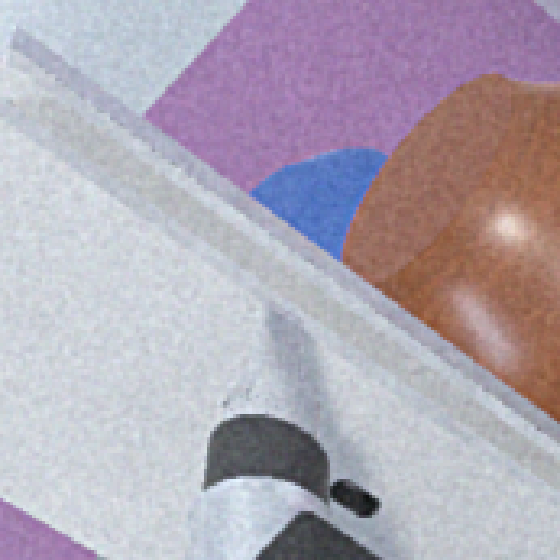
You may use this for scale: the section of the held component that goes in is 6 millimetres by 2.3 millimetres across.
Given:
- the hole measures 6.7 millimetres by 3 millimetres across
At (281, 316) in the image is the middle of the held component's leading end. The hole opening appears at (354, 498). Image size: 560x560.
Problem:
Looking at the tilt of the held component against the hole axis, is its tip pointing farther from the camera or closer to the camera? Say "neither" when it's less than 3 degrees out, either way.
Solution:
closer

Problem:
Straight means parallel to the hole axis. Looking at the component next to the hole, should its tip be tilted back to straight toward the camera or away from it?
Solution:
Its tip should be tilted back away from the camera.
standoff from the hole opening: 1.8 mm
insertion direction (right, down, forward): [-0.04, -0.61, 0.79]

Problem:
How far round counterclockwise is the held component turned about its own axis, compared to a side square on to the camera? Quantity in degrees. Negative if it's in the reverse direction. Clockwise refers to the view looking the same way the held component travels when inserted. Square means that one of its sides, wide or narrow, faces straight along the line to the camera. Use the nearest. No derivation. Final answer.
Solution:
-34.0

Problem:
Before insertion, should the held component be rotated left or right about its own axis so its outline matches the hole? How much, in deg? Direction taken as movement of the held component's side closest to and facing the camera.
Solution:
right, 1.0 degrees

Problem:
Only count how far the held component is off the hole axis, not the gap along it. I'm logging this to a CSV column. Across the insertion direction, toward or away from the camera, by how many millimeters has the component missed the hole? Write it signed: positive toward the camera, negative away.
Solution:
27.7

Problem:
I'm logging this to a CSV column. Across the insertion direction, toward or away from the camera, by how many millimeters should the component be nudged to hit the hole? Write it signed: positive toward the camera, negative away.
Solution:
-27.7
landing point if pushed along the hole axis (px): (280, 308)

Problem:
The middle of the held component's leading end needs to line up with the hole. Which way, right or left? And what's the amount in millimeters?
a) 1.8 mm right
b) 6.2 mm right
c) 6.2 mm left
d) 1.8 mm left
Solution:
b
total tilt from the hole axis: 8.9 degrees
